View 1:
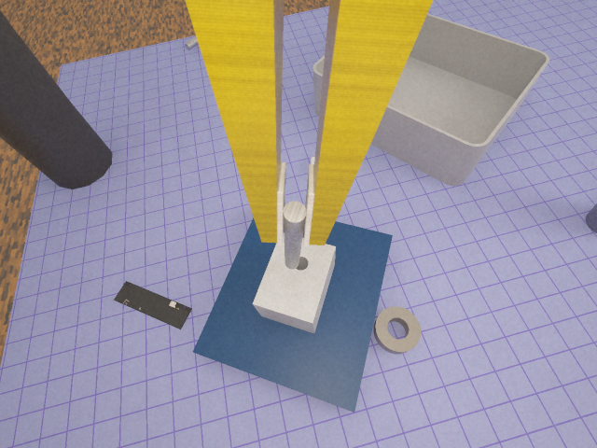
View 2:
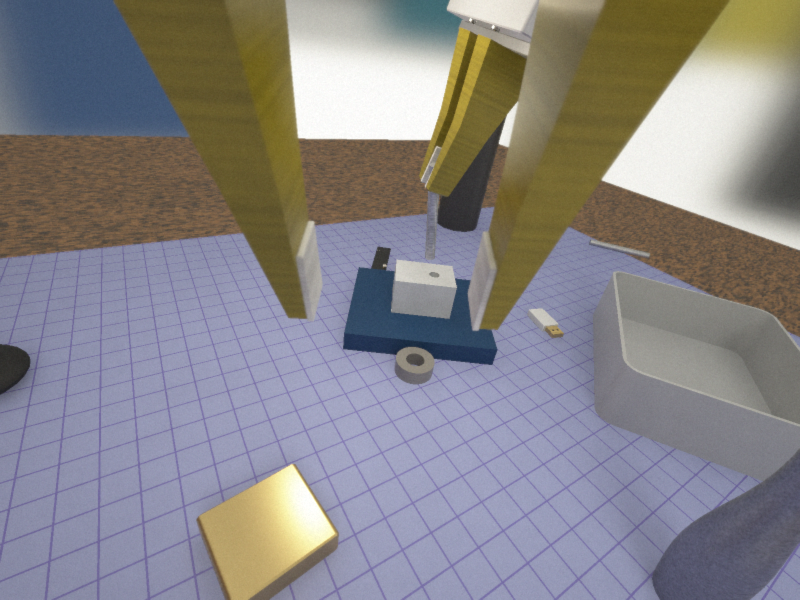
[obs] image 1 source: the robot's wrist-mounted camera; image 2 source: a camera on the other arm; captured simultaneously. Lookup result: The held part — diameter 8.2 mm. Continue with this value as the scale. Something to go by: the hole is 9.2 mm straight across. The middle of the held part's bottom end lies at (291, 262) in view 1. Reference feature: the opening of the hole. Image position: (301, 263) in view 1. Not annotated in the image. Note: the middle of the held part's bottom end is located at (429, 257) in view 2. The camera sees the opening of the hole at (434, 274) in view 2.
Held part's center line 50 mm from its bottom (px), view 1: (293, 236)
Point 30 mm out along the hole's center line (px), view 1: (297, 242)
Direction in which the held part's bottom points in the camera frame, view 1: [-0.03, 0.34, 0.94]
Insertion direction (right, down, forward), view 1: [0.08, 0.49, 0.87]
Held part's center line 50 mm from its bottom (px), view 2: (433, 202)
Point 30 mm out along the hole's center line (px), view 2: (440, 242)
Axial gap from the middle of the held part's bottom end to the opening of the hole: 1.45 cm
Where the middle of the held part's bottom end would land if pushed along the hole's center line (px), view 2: (427, 272)
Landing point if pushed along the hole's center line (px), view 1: (294, 271)
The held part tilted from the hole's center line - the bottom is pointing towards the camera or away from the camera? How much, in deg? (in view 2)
Away, 10 degrees
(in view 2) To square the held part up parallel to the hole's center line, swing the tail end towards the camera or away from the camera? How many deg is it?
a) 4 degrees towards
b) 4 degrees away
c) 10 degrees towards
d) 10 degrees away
d
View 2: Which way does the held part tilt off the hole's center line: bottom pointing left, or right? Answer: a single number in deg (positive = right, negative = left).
6
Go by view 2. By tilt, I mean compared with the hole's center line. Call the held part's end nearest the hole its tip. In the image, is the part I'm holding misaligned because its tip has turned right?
Yes
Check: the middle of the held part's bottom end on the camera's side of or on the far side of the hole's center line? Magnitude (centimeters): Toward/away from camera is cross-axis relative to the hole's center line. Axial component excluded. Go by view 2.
Far side, 0.16 cm
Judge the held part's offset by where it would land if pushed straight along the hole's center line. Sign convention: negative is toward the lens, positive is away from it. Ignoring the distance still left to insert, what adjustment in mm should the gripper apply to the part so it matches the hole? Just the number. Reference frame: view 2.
-1.6
